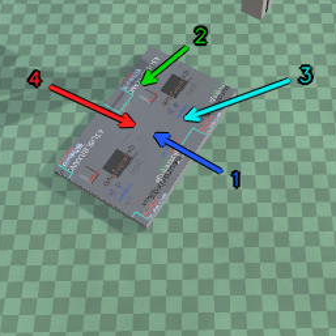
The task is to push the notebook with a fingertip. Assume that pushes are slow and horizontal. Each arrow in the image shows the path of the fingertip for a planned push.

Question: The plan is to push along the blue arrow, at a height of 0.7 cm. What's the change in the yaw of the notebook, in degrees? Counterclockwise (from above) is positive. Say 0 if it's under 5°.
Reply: 0

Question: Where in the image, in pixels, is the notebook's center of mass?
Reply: [148, 131]

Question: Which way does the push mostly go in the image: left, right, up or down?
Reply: left
